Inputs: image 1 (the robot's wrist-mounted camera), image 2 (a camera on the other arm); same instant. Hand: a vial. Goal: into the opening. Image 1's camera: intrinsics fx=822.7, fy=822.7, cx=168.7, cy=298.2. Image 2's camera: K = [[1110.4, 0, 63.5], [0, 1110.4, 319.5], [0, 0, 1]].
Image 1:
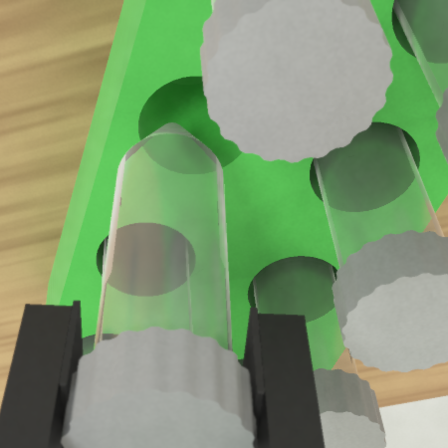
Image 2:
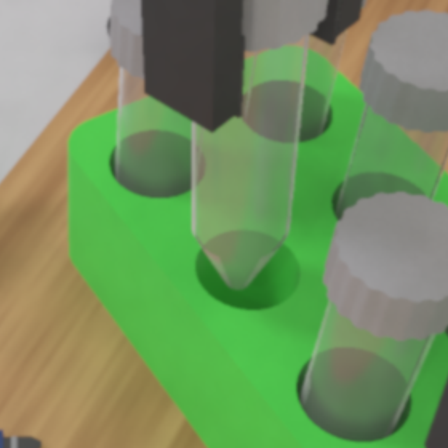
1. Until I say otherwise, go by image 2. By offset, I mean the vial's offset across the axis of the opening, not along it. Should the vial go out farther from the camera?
Yes

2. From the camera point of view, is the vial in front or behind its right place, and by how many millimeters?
In front, 5 mm
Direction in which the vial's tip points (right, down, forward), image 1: [0.02, -0.65, 0.76]

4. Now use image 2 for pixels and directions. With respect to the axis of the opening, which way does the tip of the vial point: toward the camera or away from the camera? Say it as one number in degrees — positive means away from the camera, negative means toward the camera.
0
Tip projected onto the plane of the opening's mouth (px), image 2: x=237, y=282
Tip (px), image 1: x=172, y=133
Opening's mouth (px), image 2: x=247, y=268
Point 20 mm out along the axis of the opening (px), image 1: x=199, y=177
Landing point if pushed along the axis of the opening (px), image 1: x=172, y=131
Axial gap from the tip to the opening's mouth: 1 mm
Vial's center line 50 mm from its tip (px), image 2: x=244, y=136
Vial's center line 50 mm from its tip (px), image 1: x=166, y=261
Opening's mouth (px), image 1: x=195, y=127
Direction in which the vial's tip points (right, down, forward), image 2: [0.09, 0.62, 0.78]
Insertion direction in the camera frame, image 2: [0.00, 0.60, 0.80]

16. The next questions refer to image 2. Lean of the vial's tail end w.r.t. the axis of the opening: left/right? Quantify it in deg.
Left, 5°

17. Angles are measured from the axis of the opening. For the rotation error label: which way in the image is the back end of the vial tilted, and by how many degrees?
Left, 5°
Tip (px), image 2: x=237, y=280
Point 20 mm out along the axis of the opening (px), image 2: x=257, y=217

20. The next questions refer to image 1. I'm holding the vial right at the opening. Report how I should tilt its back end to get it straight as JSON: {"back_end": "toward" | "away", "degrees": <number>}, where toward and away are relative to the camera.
{"back_end": "away", "degrees": 4}

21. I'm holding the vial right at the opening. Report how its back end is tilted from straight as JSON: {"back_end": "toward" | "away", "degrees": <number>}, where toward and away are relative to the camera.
{"back_end": "toward", "degrees": 4}

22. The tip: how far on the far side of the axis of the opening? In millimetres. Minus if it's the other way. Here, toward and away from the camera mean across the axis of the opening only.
1
